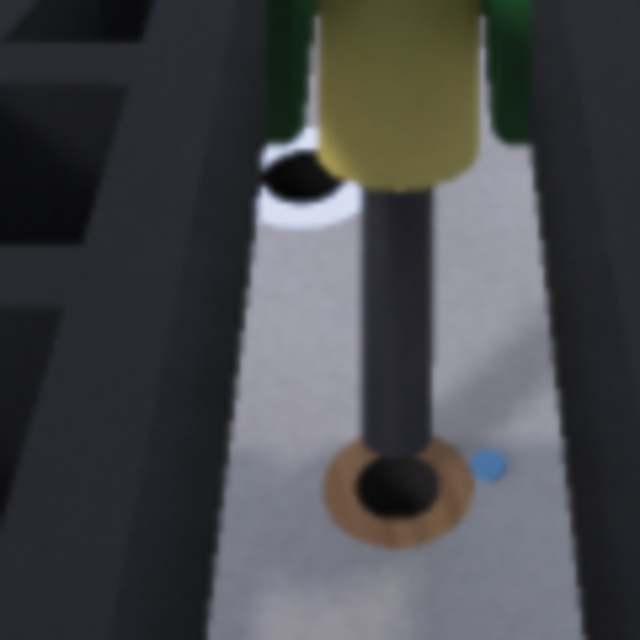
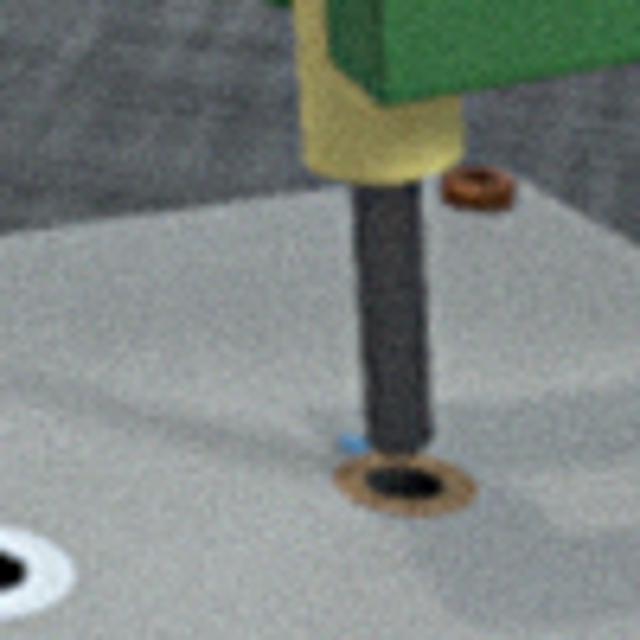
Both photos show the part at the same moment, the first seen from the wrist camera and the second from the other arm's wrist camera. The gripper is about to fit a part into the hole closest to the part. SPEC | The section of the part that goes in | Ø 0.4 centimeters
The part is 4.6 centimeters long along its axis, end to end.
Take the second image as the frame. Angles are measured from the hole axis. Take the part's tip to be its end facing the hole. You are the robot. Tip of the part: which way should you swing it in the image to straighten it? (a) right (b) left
b
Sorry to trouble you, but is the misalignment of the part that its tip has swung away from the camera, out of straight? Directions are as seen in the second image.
Yes
